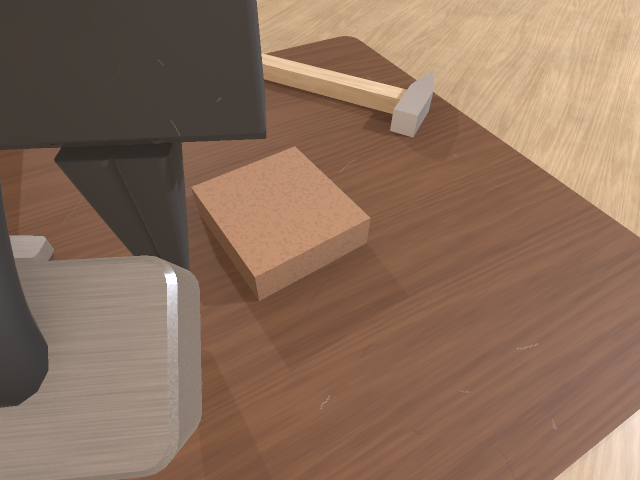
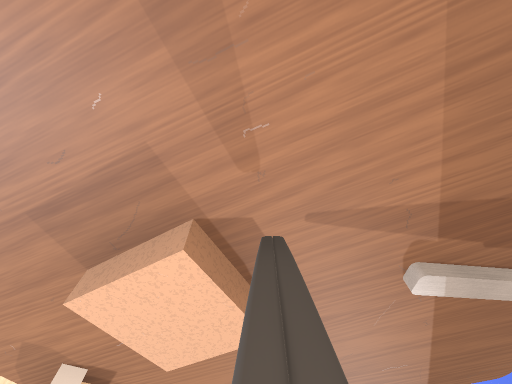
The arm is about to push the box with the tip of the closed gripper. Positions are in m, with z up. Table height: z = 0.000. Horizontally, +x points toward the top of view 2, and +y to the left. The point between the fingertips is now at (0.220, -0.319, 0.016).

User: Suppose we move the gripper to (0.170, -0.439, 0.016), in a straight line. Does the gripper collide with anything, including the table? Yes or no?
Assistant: No

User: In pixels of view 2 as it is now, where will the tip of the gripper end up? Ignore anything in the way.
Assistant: (472, 301)

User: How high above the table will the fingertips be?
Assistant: 0.016 m

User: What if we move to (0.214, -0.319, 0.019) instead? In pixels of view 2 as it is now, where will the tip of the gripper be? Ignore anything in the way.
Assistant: (272, 252)

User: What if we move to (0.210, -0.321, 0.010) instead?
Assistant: (274, 245)

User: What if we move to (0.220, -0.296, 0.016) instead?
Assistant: (223, 239)

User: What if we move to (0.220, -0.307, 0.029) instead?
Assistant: (245, 259)

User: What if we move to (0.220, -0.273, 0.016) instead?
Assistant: (174, 240)
